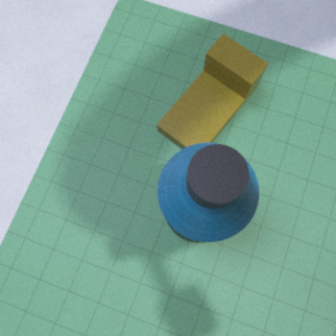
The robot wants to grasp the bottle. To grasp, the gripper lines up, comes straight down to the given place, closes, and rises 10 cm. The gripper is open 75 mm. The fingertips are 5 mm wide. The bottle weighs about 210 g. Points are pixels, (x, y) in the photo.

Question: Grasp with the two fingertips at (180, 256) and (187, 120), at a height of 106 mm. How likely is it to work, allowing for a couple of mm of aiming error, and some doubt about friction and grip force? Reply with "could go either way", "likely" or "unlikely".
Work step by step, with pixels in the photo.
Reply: Way in: clear.
The fingers overlap it by 20 mm from their tips.
They meet a corner or a slope.
That's too steep for friction to hold.
Answer: unlikely
